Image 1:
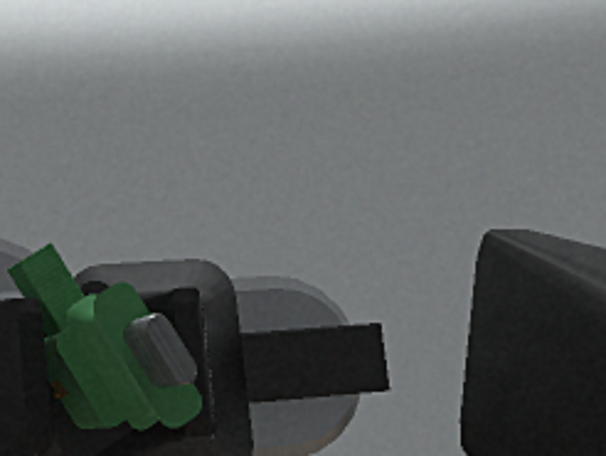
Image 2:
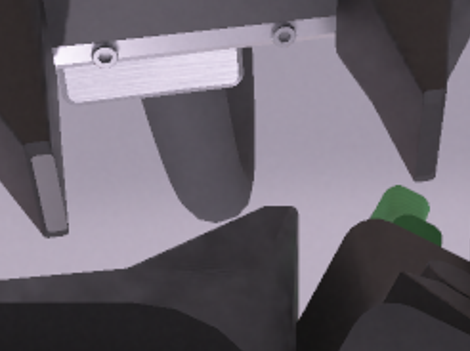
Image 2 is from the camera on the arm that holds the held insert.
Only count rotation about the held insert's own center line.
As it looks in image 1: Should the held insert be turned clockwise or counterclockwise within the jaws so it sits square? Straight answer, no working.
Clockwise
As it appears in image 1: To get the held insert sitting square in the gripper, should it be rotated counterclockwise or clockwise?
Clockwise
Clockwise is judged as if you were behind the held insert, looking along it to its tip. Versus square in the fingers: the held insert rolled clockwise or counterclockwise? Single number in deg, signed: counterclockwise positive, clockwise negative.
-27
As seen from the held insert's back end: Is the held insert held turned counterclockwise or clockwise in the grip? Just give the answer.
Clockwise
